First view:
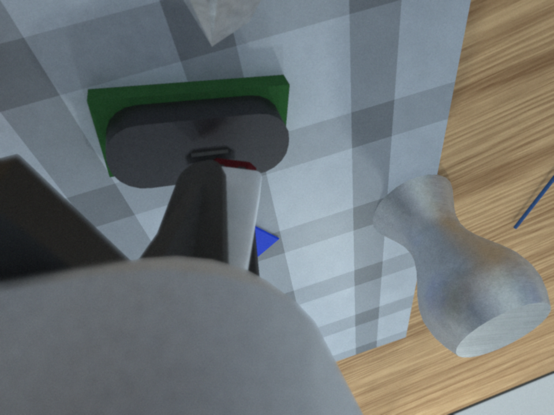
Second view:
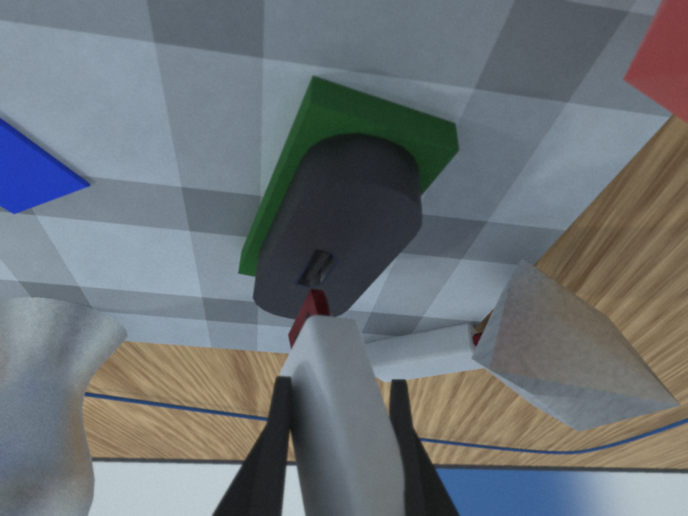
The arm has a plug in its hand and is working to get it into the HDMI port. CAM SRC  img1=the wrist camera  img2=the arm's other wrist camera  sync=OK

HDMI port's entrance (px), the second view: (317, 270)
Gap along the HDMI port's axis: 7.1 mm
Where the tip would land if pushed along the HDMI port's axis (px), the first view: (228, 151)

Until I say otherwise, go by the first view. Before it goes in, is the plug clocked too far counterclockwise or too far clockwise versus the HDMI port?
clockwise

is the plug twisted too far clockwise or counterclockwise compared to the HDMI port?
clockwise

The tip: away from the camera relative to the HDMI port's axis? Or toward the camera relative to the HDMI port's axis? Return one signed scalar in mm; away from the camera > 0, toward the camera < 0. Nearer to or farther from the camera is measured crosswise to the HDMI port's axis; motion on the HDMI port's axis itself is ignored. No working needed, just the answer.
0.7

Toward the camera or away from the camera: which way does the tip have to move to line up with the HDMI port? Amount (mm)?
Toward, 0.7 mm

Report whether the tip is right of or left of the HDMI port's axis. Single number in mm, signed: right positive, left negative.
5.5
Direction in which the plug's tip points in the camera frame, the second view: [-0.23, -0.66, 0.71]
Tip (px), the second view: (308, 312)
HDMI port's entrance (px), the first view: (210, 154)
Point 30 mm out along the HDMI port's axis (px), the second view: (308, 417)
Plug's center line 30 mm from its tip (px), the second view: (342, 445)
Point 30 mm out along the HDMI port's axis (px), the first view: (229, 225)
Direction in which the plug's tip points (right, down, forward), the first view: [0.06, -0.58, 0.81]
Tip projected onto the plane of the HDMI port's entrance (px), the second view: (310, 282)

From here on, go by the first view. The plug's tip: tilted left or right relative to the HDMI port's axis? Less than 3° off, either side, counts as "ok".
Right

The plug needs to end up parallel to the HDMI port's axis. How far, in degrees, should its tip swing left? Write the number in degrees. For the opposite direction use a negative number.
17

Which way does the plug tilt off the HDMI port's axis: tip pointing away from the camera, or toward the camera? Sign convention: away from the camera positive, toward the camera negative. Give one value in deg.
12

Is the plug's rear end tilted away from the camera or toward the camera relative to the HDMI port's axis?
Toward
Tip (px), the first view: (232, 166)
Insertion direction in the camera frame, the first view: [-0.27, -0.68, 0.68]
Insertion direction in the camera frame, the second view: [0.02, -0.85, 0.53]

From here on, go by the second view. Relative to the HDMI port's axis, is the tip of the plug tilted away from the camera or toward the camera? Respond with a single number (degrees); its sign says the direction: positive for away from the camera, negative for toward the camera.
17

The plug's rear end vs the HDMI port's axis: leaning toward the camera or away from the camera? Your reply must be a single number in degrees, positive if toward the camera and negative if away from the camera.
17
